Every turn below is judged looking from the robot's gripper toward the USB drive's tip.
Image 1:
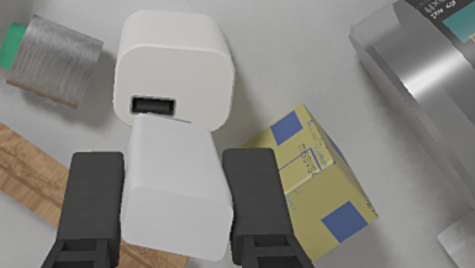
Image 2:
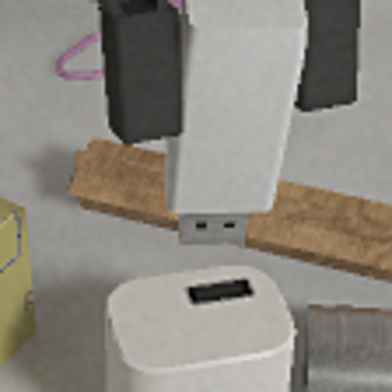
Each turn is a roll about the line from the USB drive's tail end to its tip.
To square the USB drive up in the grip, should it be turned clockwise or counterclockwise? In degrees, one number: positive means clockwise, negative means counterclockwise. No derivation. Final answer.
-13.8
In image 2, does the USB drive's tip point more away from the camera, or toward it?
Away
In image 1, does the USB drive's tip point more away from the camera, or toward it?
Away
